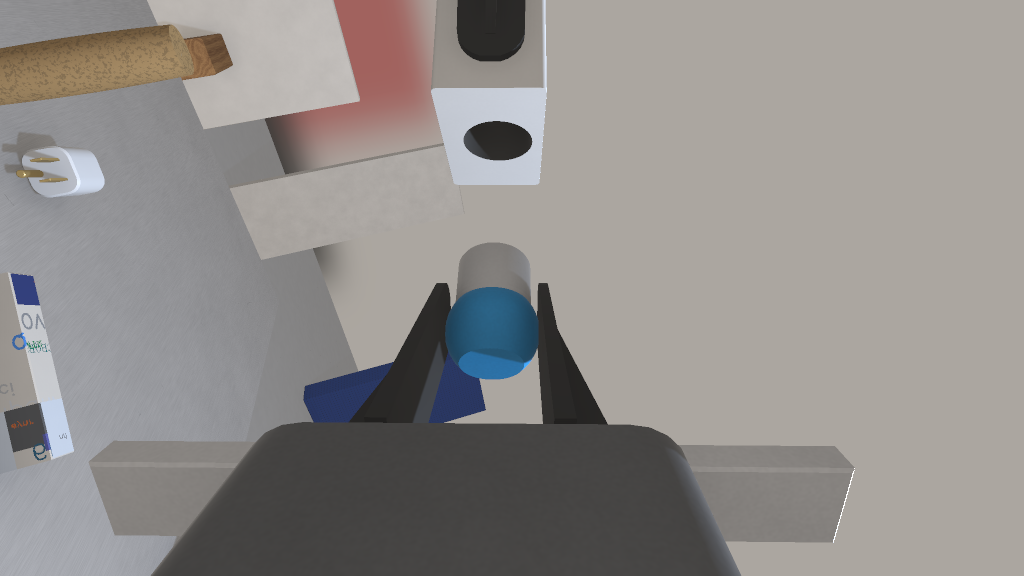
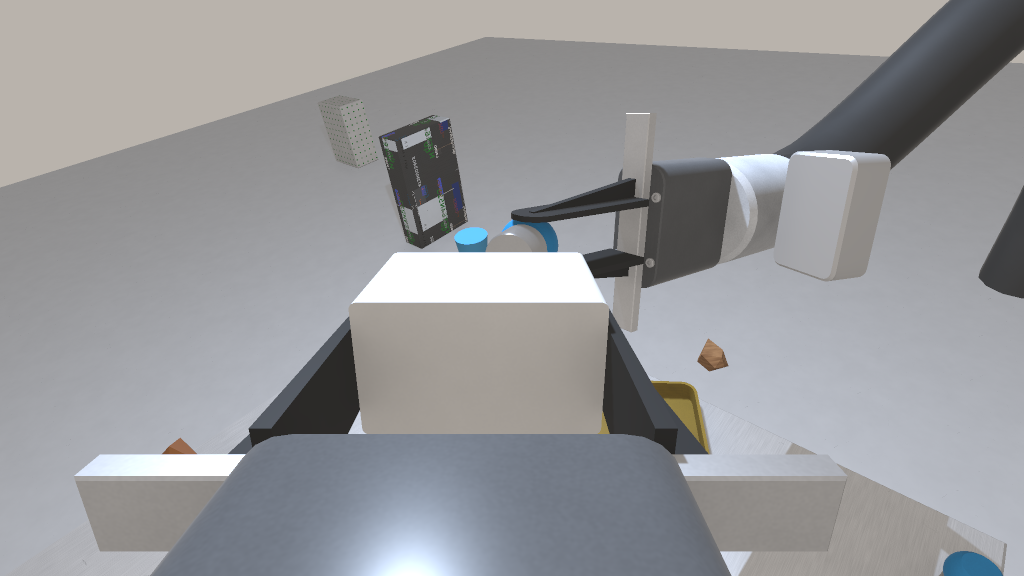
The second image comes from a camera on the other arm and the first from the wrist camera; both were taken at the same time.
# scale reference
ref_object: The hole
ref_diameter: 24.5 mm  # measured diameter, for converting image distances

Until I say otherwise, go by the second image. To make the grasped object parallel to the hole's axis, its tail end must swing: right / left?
left
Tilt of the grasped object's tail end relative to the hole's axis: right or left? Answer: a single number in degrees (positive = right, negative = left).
+20
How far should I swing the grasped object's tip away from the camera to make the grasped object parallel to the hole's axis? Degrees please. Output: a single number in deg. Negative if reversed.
-2
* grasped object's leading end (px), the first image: (494, 265)
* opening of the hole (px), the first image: (497, 142)
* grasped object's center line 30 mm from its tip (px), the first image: (492, 347)
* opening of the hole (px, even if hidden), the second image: (492, 300)
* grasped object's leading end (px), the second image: (509, 259)
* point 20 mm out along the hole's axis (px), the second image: (494, 281)
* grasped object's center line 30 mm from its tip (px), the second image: (531, 242)
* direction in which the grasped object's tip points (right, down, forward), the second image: [-0.34, 0.31, -0.89]
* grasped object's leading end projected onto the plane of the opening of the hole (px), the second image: (508, 301)
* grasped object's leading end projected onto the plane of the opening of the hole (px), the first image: (497, 133)
